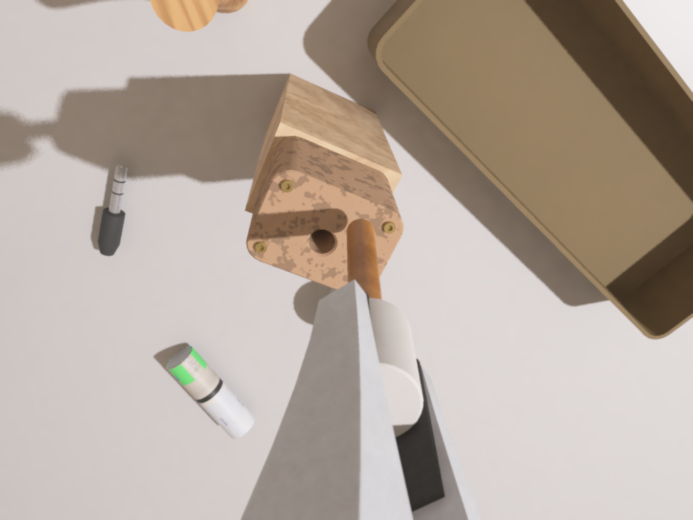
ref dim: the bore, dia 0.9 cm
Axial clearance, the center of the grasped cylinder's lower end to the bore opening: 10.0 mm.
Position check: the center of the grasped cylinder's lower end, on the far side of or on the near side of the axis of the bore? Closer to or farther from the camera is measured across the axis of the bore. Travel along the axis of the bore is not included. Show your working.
Tip at [360, 231], bore at [321, 242]
Gap along the axis ≈ 10.0 mm
Pushed straight in, it lands at [358, 219]
Its miss has a component of 19.3 px to the near side
Scale that way ≈ 2.78 px/mm
Offset = 19.3 / 2.78 = 6.9 mm
Answer: near side
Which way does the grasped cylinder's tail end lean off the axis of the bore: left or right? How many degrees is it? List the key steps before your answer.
Tip at [360, 231]
30 mm back along its center line: [363, 278]
If it were straight, that would be at [368, 275]
The difference has a component of 5.2 px left
At about 3.72 px/mm, that's 5.2 / 3.72 = 1.4 mm
Its tail end leans asin(1.4 / 30) = 3° that way, so its tip points right
Answer: 3 degrees left
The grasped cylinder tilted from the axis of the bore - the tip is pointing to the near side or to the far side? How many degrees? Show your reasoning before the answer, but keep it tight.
If it were straight, the grasped cylinder would be seen about 24° from end-on
It's seen about 25° from end-on
Its tail end leans 25 - 24 = 1° to the far side, so its tip points to the near side
Answer: 1 degree to the near side
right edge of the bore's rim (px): [335, 241]
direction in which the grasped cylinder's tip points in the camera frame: [-0.01, -0.46, 0.89]
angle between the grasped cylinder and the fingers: 0 degrees
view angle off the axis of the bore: 24 degrees
